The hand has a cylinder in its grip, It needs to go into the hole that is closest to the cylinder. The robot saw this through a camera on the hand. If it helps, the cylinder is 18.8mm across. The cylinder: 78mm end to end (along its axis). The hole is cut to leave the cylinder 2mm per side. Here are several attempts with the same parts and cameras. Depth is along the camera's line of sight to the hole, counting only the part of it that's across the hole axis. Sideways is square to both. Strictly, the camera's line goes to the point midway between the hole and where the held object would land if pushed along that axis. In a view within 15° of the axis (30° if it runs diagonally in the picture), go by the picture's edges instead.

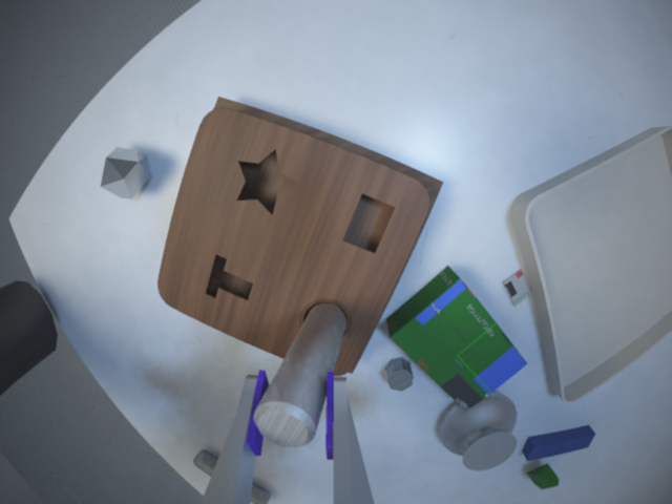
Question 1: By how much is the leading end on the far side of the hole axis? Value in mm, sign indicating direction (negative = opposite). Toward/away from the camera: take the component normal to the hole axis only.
-3.4
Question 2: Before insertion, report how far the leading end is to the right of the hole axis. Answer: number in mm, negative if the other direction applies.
0.5
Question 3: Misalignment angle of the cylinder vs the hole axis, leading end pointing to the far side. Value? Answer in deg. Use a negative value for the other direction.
-0.9

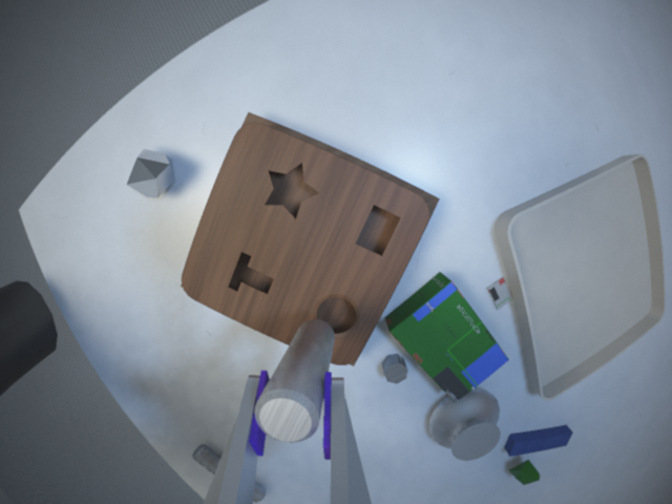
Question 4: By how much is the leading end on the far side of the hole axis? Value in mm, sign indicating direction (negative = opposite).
2.1
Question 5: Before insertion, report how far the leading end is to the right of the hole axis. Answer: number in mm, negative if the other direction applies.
-9.4
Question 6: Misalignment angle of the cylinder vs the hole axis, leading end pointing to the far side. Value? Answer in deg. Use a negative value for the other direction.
6.0

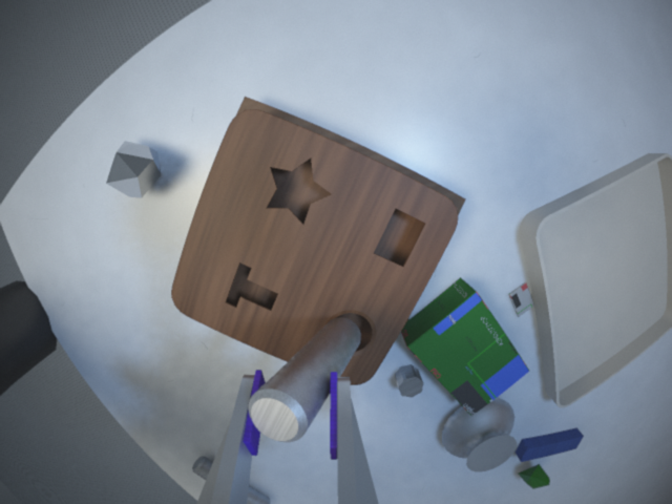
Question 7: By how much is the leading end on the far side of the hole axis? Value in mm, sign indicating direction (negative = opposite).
-1.8
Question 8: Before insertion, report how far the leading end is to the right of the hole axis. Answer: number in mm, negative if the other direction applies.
-3.5
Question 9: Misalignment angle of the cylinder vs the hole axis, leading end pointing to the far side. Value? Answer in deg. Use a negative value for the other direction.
9.1

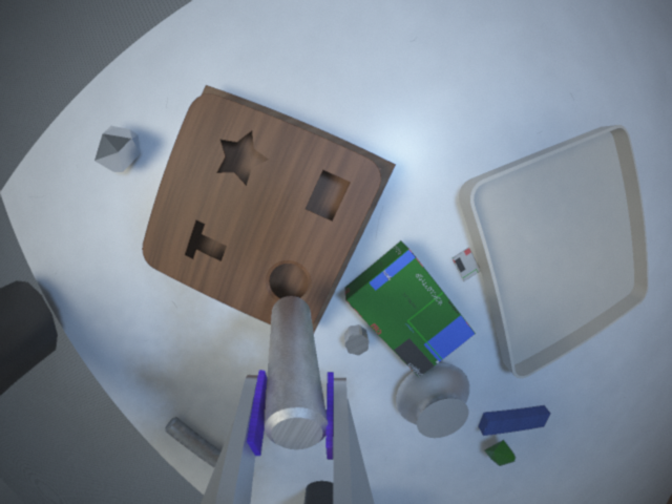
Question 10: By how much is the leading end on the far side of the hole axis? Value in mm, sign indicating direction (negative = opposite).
3.0
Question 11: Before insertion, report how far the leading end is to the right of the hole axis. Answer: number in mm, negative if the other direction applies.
6.6
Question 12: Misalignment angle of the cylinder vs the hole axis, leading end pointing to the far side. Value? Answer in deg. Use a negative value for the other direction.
-0.8

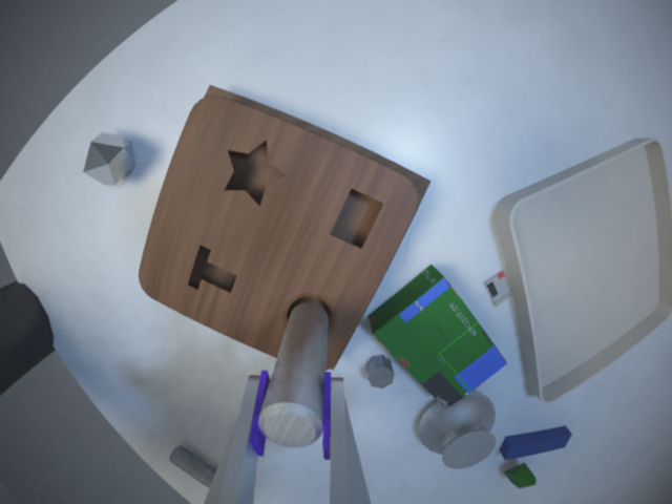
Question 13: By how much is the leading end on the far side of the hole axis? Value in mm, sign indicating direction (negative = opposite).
0.0
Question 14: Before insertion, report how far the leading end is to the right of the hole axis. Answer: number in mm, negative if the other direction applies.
0.0
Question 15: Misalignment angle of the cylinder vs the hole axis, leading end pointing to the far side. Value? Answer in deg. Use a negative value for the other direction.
0.0

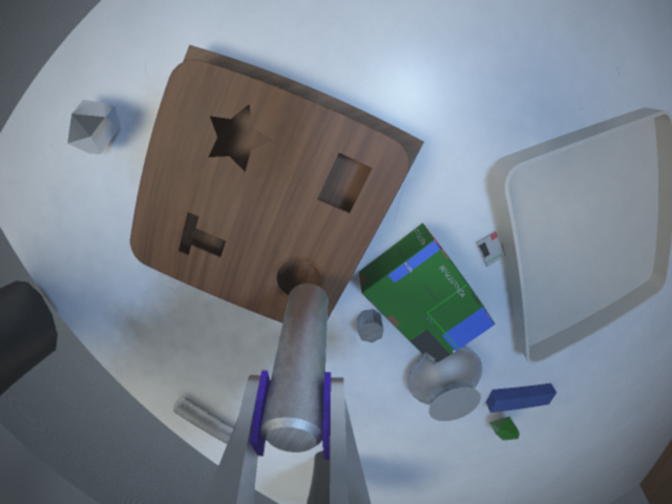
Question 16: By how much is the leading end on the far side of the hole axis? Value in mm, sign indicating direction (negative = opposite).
2.6
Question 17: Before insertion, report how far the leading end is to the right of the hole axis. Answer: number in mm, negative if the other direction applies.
6.2
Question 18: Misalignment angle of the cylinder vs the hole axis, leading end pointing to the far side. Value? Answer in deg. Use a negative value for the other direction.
0.0

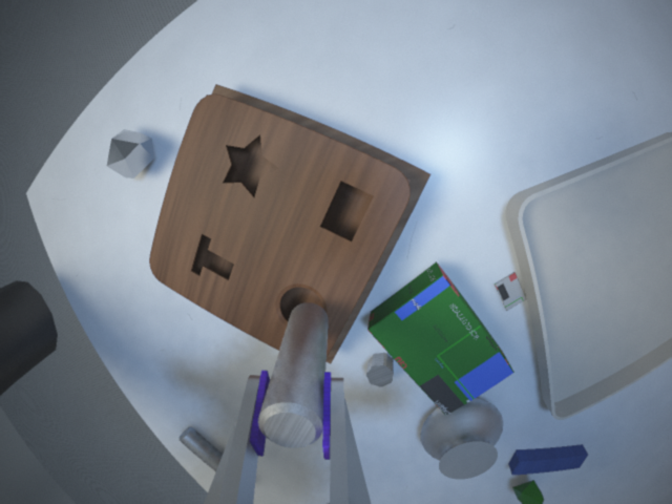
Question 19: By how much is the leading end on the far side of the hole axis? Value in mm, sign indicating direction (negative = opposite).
0.4
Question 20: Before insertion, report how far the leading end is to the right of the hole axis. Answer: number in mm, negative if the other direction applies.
6.1
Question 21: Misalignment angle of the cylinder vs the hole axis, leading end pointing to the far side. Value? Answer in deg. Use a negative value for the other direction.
4.8
